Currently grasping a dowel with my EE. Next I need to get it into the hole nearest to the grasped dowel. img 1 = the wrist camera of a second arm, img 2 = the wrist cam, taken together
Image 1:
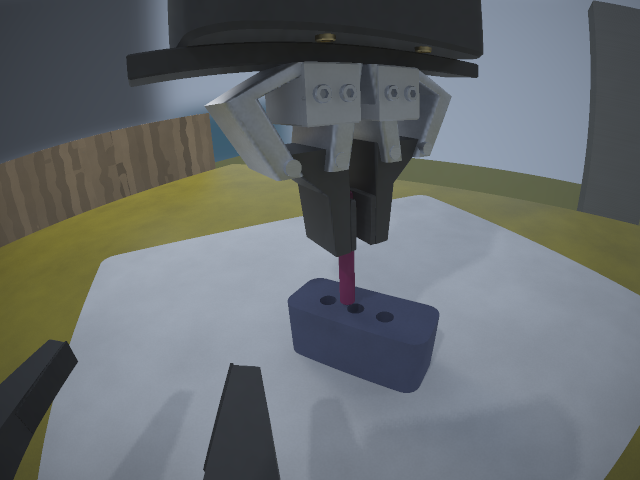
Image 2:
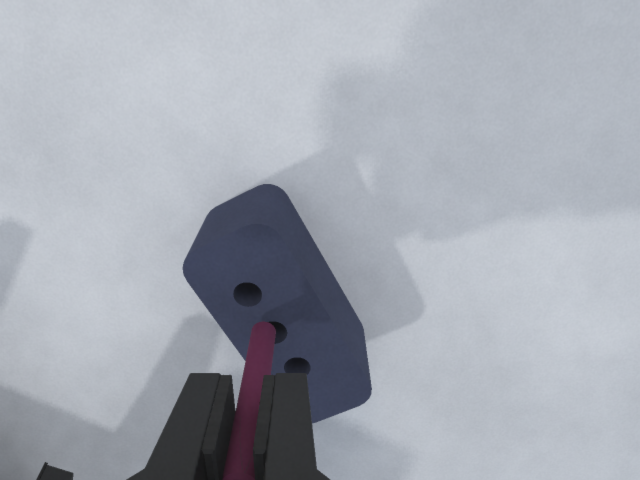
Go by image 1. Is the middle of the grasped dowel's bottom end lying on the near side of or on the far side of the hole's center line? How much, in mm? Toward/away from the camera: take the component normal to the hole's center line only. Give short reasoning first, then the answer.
Image 1: tip at [347, 302], hole at [355, 308]
Image 2: tip at [264, 330], hole at [273, 332]
Let g be the gap along the axis, d the offset away from image 1's camera, and s the offset to the right in image 1
s ≈ -3.1 mm
In image 1 it looks 2.5 mm out along the axis: 0.81 g + 0.59 d + 0.01 s = 2.5
In image 2 it looks -0.4 mm out along the axis: 0.6 g - 0.71 d + 0.36 s = -0.4
Solving: g = 2.4 mm, d = 1.0 mm
Final answer: 1.0 mm to the far side

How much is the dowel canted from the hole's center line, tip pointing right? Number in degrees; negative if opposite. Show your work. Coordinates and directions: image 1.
Tip at [347, 302]
20 mm back along its center line: [346, 256]
If it were straight, that would be at [346, 256]
The difference has a component of 0.5 px left
At about 2.75 px/mm, that's 0.5 / 2.75 = 0.2 mm
Its back end leans asin(0.2 / 20) = 1° that way, so its tip points right
Final answer: 1
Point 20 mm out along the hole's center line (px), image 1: [355, 263]
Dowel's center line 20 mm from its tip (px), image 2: [254, 386]
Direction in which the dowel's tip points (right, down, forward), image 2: [-0.01, -0.42, 0.91]
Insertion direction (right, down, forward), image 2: [0.00, -0.44, 0.90]
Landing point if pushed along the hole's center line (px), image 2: [264, 324]
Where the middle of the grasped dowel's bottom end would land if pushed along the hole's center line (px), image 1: [347, 307]

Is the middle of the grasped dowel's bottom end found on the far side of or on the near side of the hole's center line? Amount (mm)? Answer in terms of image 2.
2.2 mm to the near side

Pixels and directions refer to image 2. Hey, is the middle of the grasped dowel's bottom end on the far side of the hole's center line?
No
